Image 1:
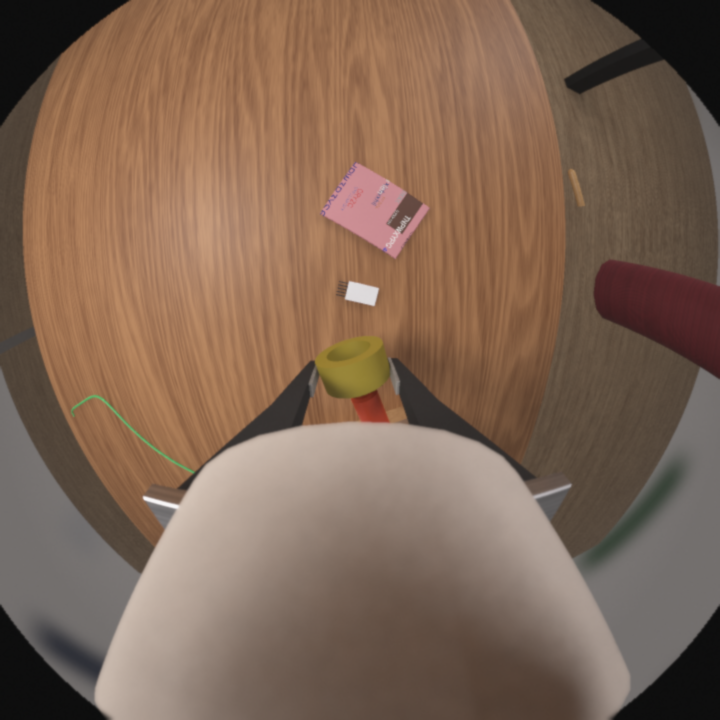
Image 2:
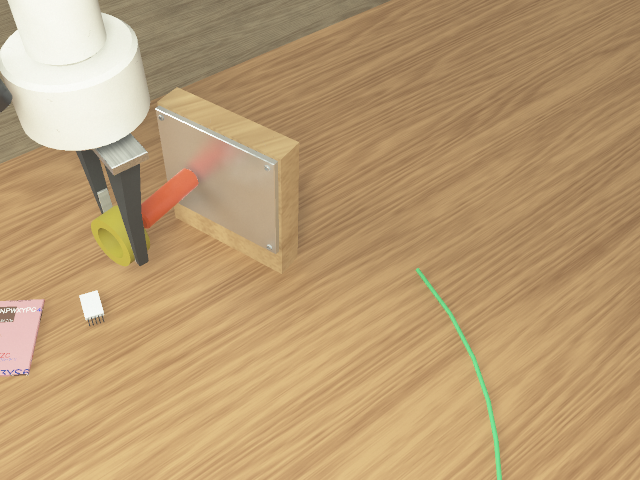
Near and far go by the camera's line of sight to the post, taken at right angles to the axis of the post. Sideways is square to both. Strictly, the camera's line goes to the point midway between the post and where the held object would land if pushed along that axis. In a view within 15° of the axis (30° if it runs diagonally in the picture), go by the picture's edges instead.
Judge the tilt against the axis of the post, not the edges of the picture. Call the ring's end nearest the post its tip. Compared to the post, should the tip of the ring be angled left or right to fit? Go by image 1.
Right.

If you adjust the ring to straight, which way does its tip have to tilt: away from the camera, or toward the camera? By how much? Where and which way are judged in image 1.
Toward the camera, 2 degrees

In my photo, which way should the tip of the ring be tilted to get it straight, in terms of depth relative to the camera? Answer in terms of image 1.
Toward the camera
